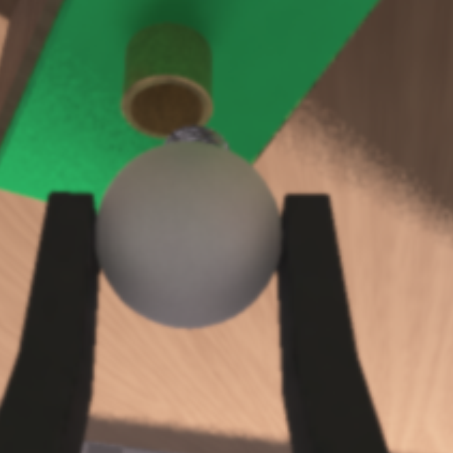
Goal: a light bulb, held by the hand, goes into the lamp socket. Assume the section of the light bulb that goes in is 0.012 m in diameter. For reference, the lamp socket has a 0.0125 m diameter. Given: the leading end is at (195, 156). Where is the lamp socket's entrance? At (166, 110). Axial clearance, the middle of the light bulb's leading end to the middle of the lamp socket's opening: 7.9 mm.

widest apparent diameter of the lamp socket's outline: 74 px
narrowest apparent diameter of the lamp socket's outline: 51 px
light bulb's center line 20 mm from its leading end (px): (190, 211)
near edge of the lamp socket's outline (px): (166, 83)
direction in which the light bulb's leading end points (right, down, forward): [0.05, -0.50, 0.87]
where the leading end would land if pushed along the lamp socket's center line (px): (196, 121)
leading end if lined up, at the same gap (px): (165, 145)
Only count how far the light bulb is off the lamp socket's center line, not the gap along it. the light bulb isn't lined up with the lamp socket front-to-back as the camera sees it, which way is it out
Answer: back, away from the camera
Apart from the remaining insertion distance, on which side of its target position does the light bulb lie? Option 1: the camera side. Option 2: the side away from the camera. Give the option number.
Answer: 2
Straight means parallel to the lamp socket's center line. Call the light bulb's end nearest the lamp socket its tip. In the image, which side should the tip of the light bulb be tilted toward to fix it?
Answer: Left
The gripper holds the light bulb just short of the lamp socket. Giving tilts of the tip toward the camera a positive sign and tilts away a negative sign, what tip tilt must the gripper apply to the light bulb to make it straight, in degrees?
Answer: +25.0°
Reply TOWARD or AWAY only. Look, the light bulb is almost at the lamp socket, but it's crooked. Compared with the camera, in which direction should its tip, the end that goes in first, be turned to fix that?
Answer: TOWARD
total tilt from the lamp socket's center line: 25.1°
